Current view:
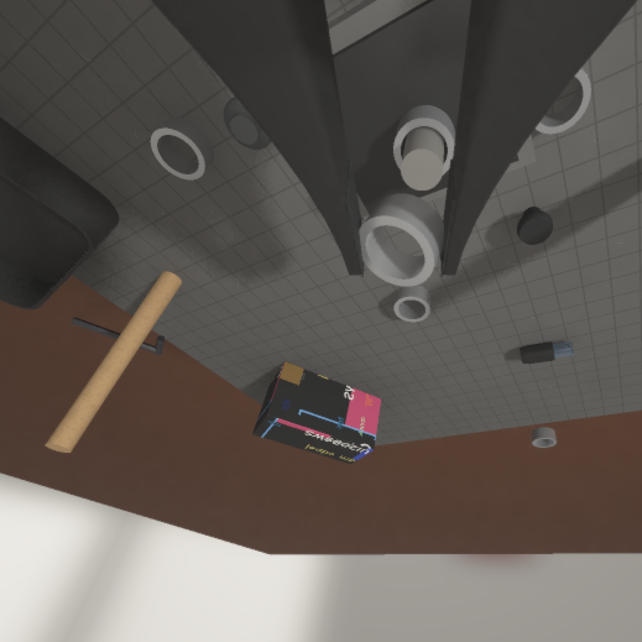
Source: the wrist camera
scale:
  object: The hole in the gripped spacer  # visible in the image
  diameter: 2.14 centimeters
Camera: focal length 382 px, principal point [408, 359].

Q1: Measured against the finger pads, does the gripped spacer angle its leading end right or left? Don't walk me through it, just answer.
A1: Right

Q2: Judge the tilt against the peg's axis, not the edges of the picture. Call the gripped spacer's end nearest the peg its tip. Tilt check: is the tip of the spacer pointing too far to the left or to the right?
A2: right

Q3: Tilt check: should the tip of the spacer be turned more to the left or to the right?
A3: left

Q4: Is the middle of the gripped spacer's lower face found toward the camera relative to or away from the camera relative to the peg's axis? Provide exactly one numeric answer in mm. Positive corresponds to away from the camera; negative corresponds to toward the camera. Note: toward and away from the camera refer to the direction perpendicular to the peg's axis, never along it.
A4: -0.7

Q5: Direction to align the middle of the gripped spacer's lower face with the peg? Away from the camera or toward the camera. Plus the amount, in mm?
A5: Away, 0.7 mm
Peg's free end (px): [421, 170]
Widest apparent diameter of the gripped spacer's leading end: 80 px
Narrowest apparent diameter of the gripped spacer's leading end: 62 px
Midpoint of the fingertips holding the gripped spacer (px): [402, 260]
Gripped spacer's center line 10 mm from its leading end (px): [398, 247]
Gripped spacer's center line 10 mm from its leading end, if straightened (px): [406, 248]
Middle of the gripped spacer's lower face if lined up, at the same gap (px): [414, 233]
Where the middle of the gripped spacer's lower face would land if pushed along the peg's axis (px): [417, 168]
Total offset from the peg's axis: 2.1 mm
